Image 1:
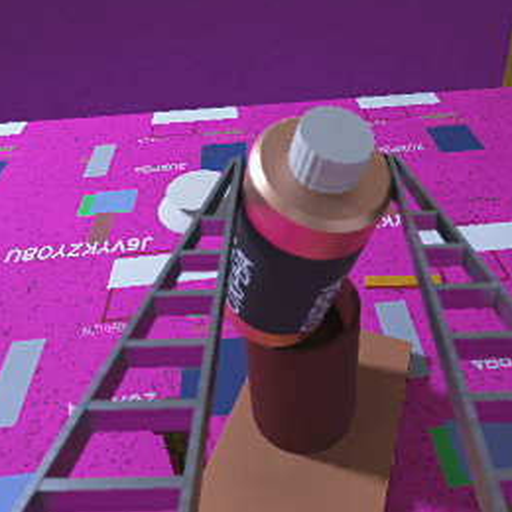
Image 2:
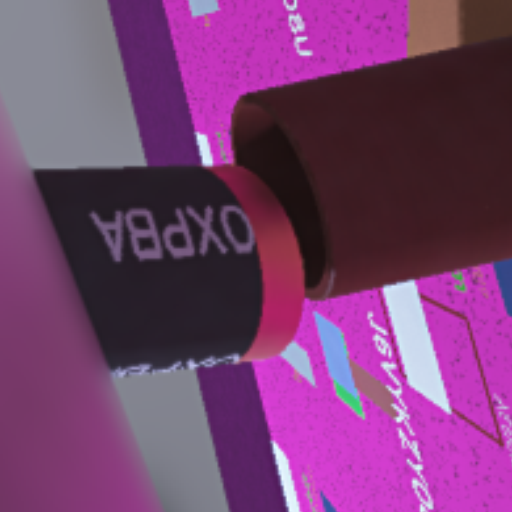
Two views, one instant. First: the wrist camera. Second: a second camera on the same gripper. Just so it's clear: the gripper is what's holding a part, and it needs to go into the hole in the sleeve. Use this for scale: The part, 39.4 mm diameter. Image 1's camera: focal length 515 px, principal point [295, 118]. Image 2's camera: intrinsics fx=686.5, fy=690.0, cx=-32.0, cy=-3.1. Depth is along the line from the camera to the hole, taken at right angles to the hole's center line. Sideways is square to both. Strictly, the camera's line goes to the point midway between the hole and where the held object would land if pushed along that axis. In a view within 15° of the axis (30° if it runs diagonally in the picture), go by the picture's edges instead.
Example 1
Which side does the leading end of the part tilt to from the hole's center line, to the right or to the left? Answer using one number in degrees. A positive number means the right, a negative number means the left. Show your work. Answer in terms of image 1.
Leading end at [272, 293]
50 mm back along its center line: [304, 215]
If it were straight, that would be at [265, 181]
The difference has a component of 37.2 px to the right
At about 3.27 px/mm, that's 37.2 / 3.27 = 11.4 mm
Its back end leans asin(11.4 / 50) = 13° that way, so its leading end points to the left
Final answer: -13
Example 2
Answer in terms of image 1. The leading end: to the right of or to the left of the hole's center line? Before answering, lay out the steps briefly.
Leading end at [272, 293], hole at [300, 302]
Gap along the axis ≈ 11.2 mm
Pushed straight in, it lands at [273, 314]
Its miss has a component of 27.4 px to the left
Scale that way ≈ 2.65 px/mm
Offset = 27.4 / 2.65 = 10.3 mm
Final answer: left
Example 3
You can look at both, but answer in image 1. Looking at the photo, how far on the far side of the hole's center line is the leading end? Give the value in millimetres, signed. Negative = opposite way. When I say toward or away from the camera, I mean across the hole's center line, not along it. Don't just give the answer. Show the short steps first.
Image 1: leading end at [272, 293], hole at [300, 302]
Image 2: leading end at [245, 256], hole at [274, 193]
Let g be the gap along the axis, d the offset away from image 1's camera, and s the offset to the right in image 1
s ≈ -10.4 mm
In image 1 it looks 3.2 mm out along the axis: 0.65 g + 0.76 d + 0.03 s = 3.2
In image 2 it looks 10.0 mm out along the axis: 0.94 g + 0.32 d - 0.1 s = 10.0
Solving: g = 11.2 mm, d = -5.0 mm
Final answer: -5.0
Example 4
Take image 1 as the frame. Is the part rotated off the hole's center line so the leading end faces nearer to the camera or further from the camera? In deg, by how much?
16° further
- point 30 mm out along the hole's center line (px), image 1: [299, 243]
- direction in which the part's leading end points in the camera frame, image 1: [-0.22, 0.70, 0.68]
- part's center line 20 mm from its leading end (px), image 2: [164, 262]
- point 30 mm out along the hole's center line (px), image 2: [145, 221]
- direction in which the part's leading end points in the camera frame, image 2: [0.96, 0.04, 0.26]
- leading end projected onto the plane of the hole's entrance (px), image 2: [295, 245]
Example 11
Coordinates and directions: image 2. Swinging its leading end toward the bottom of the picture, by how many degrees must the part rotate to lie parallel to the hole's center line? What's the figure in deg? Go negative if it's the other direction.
-7
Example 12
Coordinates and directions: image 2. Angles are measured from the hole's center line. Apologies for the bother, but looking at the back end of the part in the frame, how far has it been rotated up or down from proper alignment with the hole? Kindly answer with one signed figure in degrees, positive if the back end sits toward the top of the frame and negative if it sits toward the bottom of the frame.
+7°
